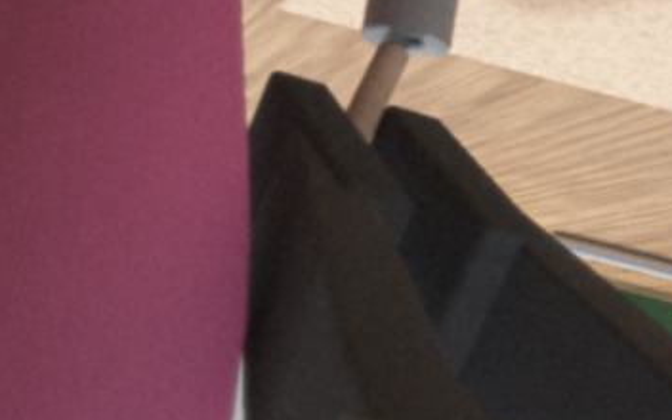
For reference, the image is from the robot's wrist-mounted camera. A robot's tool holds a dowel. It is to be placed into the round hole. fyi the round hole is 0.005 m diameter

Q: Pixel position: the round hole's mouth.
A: (405, 42)
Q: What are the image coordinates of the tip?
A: (395, 48)
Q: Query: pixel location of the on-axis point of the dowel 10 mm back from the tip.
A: (368, 103)
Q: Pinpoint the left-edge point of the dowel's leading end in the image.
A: (384, 43)
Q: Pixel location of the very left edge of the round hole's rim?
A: (387, 39)
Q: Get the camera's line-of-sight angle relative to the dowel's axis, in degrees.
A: 60
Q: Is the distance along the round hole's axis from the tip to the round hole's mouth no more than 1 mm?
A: yes
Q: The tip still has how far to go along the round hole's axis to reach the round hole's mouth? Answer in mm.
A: 0.7 mm
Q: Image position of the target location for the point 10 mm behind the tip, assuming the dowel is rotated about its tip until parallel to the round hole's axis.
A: (384, 114)
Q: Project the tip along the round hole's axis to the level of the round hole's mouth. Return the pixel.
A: (396, 43)
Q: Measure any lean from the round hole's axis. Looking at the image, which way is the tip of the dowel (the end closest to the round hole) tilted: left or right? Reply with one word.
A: right
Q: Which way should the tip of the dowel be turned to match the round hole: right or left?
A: Left
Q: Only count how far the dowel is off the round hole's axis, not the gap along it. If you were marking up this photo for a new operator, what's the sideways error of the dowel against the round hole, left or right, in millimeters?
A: Left, 1.1 mm
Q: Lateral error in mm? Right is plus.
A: -1.1 mm
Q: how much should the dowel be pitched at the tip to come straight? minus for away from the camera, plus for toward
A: +14°
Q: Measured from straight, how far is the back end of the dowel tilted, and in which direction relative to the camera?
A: 14°, toward the camera
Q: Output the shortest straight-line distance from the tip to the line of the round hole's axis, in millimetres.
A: 1.6
